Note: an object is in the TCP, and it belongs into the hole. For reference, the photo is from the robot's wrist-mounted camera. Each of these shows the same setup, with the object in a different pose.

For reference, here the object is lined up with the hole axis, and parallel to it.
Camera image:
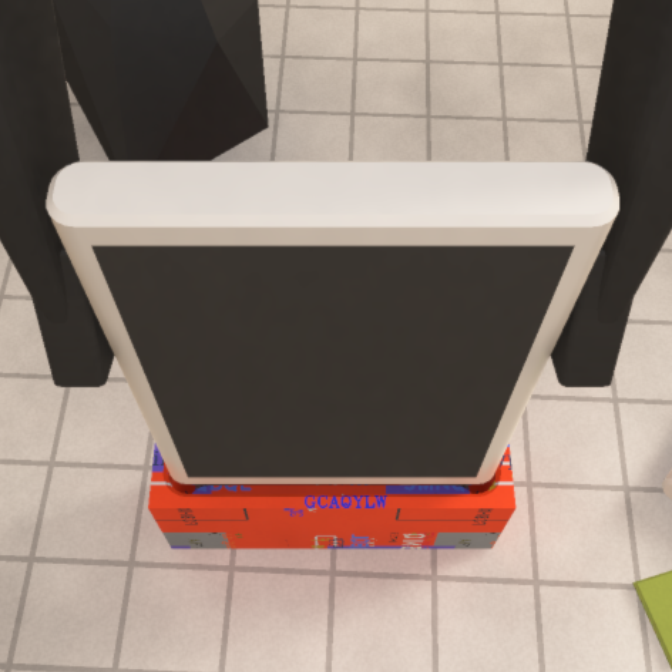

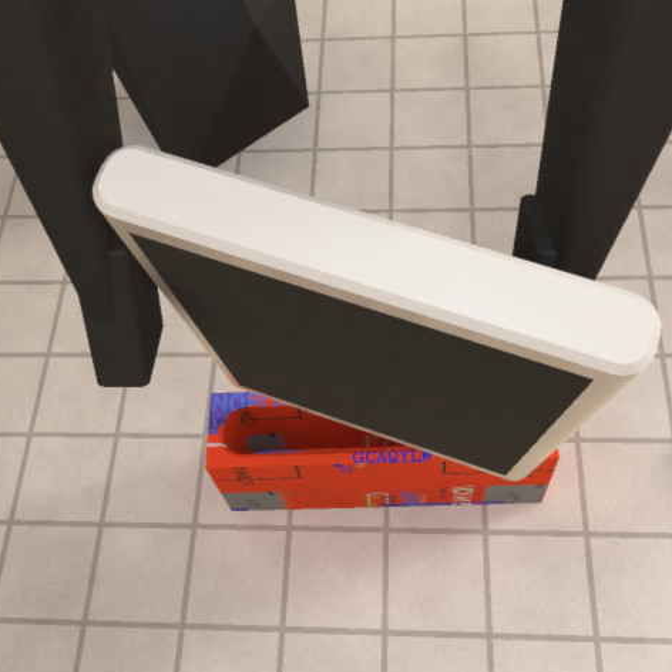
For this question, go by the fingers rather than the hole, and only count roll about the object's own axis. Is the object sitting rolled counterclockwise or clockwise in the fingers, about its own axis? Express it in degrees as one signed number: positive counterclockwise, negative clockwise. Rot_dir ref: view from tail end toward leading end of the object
-20
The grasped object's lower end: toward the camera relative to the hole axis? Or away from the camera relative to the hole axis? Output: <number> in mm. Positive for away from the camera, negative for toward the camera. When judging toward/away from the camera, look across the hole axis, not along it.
+0.2
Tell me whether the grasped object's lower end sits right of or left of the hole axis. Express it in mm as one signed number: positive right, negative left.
0.0
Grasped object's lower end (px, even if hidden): (377, 412)
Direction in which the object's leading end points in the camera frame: [0.07, 0.30, 0.95]

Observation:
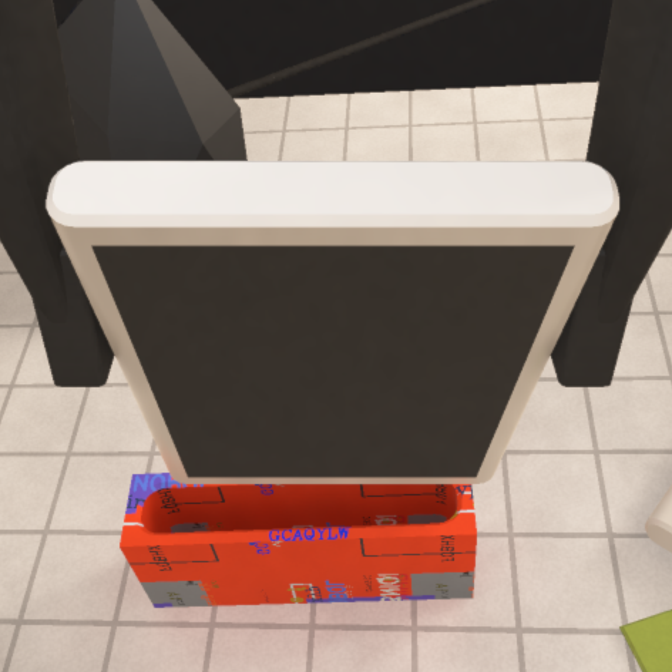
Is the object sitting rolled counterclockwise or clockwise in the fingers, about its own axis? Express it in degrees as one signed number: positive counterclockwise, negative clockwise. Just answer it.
0
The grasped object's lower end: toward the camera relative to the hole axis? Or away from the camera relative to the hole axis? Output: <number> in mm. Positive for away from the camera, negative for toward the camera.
+0.9
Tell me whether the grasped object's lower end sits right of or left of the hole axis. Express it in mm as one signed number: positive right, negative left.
+9.2
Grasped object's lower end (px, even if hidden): (332, 462)
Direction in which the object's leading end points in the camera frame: [0.00, 0.50, 0.87]

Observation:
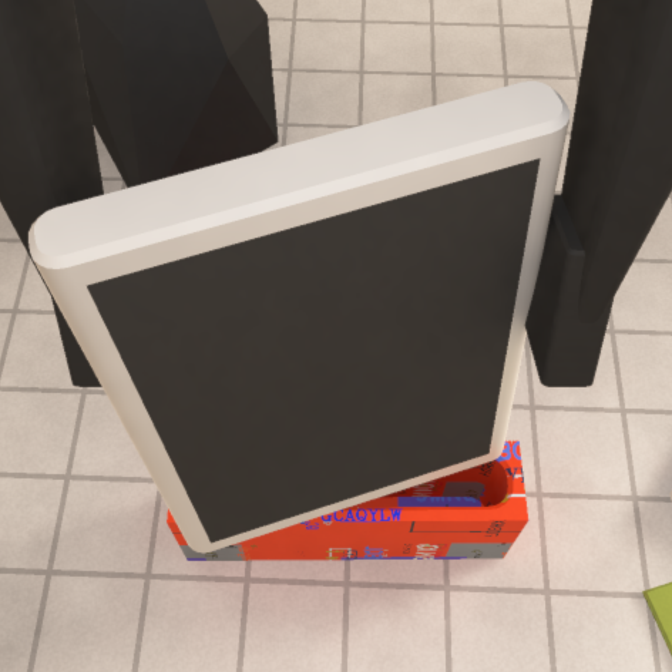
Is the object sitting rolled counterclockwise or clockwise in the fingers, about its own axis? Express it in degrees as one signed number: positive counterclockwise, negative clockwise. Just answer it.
+17
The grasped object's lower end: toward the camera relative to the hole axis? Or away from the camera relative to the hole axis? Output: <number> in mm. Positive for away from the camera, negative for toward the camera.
-3.7
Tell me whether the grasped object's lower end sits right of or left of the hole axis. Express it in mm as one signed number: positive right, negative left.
-0.1
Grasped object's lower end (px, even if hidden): (346, 486)
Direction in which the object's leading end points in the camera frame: [0.07, 0.58, 0.81]

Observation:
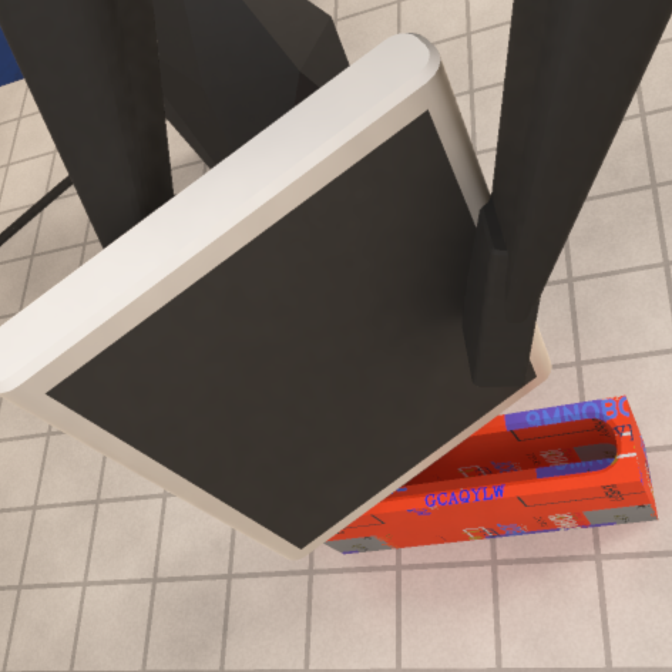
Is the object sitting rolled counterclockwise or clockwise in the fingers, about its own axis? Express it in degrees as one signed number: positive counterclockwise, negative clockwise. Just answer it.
+31
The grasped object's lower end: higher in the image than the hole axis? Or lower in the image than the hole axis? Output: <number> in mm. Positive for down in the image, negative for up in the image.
+0.1
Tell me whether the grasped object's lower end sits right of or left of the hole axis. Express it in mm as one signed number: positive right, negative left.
-4.8
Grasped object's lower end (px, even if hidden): (412, 452)
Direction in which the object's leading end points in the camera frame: [0.35, 0.45, 0.82]
